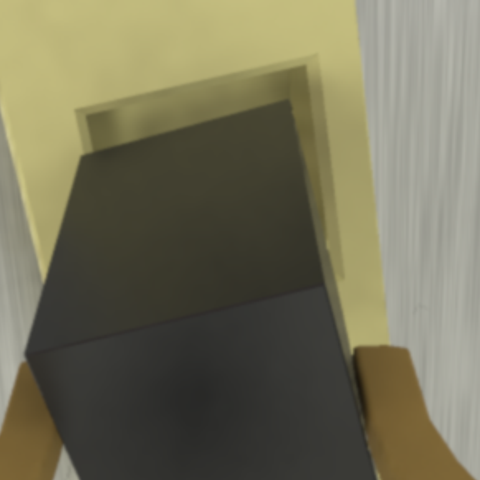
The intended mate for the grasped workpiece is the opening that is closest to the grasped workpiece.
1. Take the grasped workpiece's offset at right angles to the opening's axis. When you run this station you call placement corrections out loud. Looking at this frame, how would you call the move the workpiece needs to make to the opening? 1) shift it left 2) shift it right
2

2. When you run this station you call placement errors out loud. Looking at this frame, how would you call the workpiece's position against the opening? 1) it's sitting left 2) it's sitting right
1

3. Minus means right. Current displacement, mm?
3.9 mm

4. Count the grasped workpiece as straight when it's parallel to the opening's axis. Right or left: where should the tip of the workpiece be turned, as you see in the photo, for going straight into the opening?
left

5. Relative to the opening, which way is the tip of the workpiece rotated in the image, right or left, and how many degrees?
Right, 14.7 degrees

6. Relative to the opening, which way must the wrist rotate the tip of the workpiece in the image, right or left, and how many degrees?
Left, 14.7 degrees

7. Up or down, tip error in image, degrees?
Up 8.1°

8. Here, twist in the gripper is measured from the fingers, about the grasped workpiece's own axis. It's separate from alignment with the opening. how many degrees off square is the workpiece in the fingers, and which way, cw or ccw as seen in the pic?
12.9° ccw

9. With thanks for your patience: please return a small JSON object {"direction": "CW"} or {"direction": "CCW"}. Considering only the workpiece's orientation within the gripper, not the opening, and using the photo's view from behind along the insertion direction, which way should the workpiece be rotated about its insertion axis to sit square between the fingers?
{"direction": "CW"}

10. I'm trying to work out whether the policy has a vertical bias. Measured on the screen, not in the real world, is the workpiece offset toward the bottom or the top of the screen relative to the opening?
Bottom

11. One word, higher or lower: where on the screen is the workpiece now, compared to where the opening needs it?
lower

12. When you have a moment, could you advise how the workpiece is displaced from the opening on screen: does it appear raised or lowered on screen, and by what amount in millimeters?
Lowered, 0.6 mm

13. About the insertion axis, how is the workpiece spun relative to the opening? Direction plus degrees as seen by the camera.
CCW 7.4°

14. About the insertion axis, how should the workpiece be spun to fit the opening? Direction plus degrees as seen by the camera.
CW 7.4°
